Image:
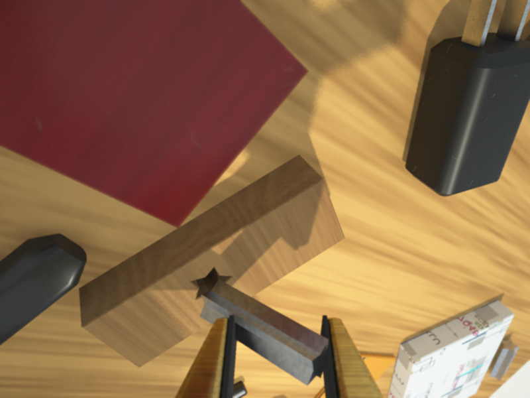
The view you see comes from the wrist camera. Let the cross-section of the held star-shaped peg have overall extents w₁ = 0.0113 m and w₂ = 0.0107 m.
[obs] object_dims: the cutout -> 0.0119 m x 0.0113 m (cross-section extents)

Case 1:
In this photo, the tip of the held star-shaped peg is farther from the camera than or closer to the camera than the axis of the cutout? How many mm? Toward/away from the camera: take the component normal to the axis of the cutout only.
2.9 mm farther
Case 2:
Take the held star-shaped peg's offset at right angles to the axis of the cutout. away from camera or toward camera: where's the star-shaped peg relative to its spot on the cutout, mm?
away from camera, 2.9 mm
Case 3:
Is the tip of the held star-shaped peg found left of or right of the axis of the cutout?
left
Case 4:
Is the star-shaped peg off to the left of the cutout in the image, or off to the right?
It's off to the left.
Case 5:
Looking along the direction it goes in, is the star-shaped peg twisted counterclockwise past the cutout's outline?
No.
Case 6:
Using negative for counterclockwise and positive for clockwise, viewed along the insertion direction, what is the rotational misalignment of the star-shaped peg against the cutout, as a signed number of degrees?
+20°
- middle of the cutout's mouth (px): [211, 284]
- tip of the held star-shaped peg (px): [212, 299]
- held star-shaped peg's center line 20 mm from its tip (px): [268, 332]
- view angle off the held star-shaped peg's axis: 55°
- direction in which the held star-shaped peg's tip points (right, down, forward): [-0.78, -0.28, 0.56]
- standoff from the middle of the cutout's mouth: 2.7 mm
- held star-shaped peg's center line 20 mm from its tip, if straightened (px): [236, 357]
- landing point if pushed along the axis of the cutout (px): [210, 292]
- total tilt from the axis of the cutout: 29°
